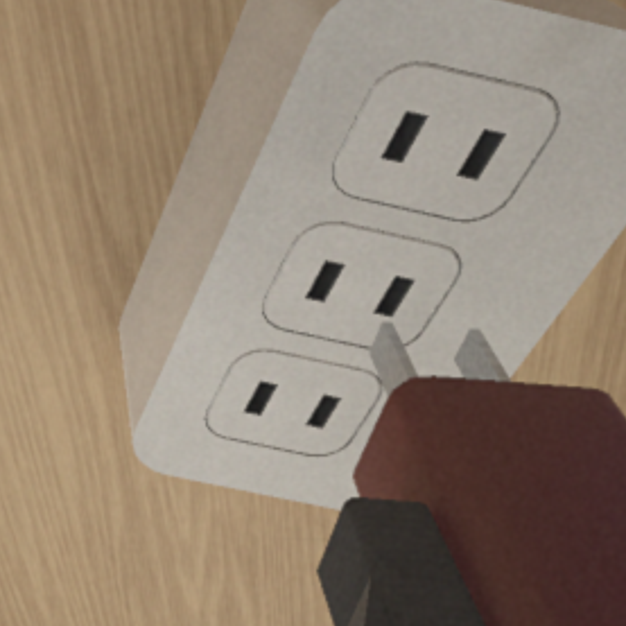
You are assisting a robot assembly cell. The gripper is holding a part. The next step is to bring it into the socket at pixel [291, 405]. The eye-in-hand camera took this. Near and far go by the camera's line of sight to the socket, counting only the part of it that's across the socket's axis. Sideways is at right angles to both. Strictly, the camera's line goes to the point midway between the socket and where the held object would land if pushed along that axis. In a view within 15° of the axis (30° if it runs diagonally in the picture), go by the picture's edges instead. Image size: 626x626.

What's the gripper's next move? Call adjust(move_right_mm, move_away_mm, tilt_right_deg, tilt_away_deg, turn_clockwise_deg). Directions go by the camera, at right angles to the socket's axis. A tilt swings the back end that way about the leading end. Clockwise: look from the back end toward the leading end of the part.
adjust(-23.3, 26.0, 2, -2, 10)
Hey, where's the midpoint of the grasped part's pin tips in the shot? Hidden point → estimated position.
(422, 339)
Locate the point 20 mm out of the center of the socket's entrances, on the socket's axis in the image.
(319, 485)
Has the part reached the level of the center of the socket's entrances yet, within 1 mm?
No
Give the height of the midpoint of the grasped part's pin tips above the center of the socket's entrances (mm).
21.3
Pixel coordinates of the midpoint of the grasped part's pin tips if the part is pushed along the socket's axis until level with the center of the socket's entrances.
(376, 260)
